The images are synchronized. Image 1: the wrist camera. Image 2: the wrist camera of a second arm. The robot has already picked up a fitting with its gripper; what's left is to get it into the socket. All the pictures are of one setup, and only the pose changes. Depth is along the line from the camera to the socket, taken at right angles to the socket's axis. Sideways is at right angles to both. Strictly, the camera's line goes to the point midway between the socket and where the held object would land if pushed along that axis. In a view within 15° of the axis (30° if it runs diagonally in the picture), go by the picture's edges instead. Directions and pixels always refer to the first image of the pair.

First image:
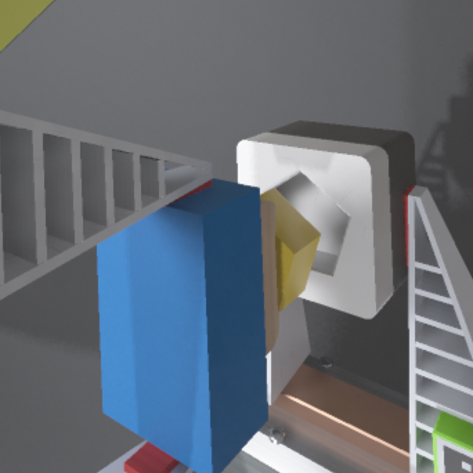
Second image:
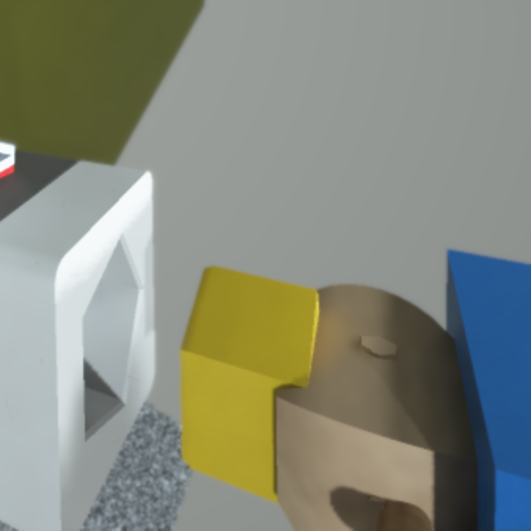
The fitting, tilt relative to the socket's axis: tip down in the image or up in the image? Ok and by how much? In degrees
0 degrees

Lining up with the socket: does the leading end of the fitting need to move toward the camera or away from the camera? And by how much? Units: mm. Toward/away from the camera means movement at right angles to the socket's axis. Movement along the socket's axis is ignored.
0.0 mm

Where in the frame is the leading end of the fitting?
[277, 238]

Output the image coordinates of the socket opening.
[300, 222]

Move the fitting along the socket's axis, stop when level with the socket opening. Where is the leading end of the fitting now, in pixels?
[300, 222]

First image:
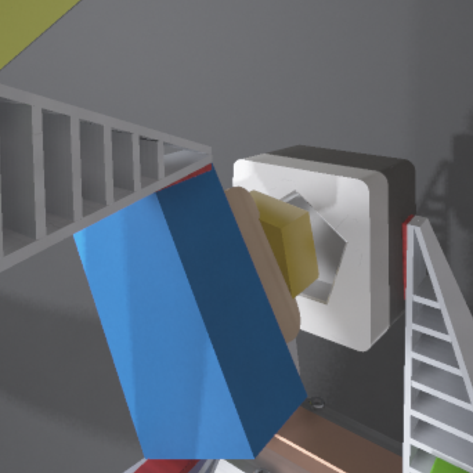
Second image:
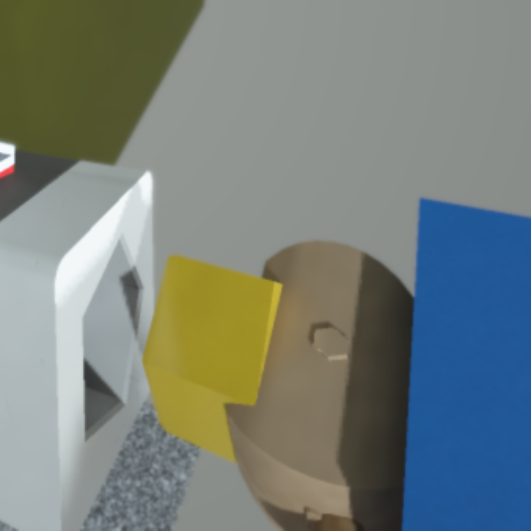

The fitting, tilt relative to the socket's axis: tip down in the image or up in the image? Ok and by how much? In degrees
Up, 4 degrees

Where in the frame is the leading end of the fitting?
[277, 238]

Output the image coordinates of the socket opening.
[295, 247]

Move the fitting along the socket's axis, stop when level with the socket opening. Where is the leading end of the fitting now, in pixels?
[292, 231]

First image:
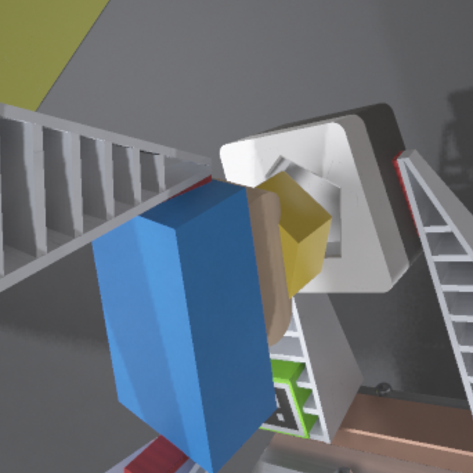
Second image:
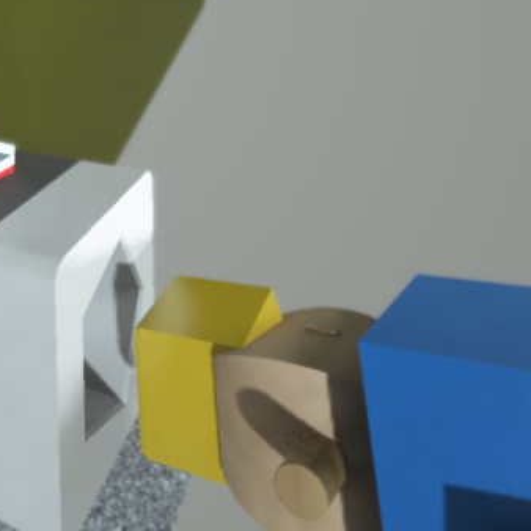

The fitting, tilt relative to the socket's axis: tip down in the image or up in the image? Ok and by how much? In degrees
Up, 2 degrees

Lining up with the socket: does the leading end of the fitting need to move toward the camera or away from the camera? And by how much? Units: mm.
Away, 2.7 mm

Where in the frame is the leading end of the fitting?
[291, 219]

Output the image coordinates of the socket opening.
[296, 211]

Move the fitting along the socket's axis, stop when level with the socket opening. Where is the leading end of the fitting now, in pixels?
[306, 210]

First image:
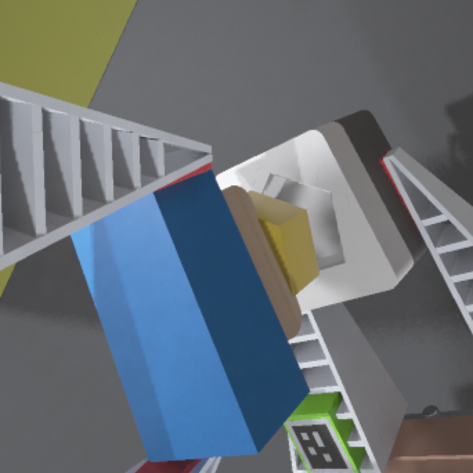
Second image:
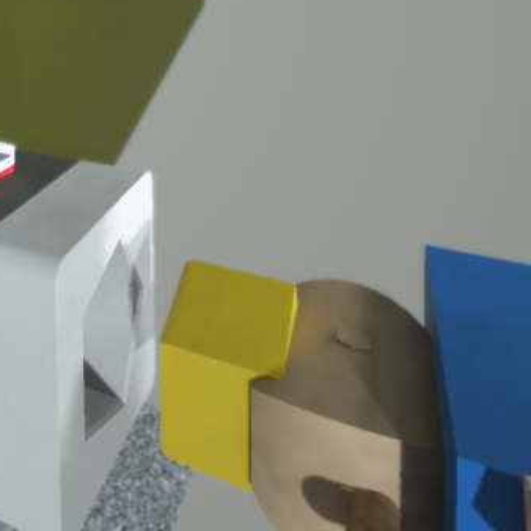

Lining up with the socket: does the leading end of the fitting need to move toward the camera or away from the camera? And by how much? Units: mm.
Toward, 0.3 mm

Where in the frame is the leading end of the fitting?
[276, 238]

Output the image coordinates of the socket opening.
[295, 225]

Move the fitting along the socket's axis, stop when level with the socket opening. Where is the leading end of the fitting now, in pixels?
[295, 226]

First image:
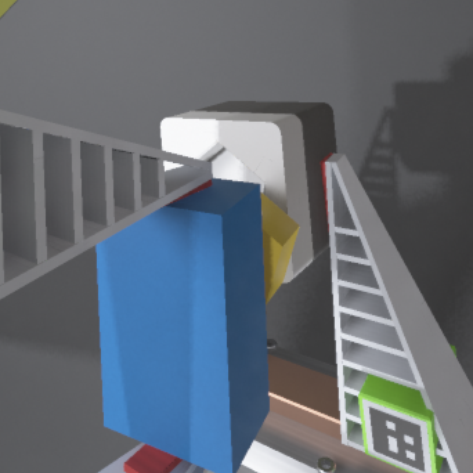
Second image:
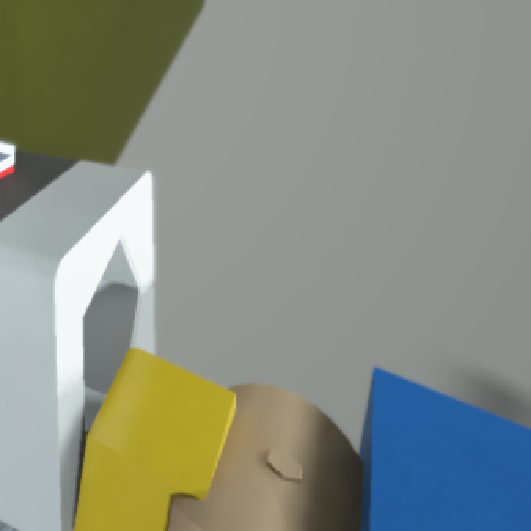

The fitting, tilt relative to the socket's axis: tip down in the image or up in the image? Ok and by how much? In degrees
Up, 5 degrees

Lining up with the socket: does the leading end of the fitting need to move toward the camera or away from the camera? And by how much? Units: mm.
Away, 4.7 mm

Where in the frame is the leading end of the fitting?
[254, 232]

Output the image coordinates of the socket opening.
[221, 194]

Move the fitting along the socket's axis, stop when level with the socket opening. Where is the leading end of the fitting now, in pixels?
[257, 229]

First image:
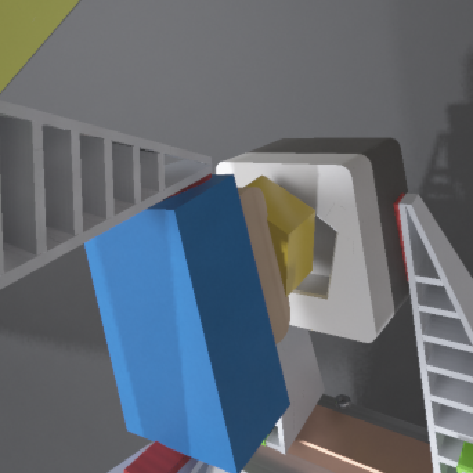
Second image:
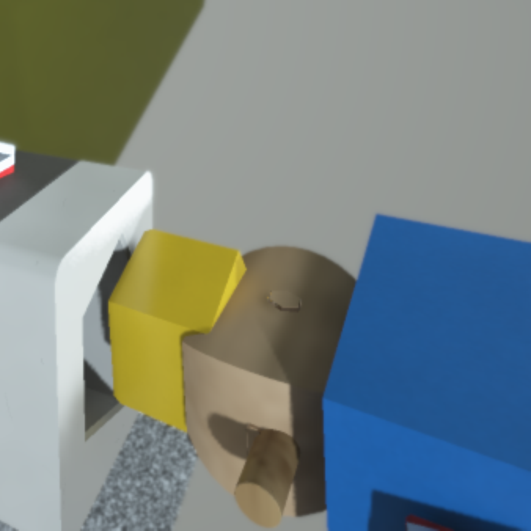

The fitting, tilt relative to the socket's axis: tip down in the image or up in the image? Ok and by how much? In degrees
Up, 4 degrees

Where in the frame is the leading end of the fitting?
[276, 224]

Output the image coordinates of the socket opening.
[288, 244]

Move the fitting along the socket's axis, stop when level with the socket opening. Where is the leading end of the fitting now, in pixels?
[280, 221]
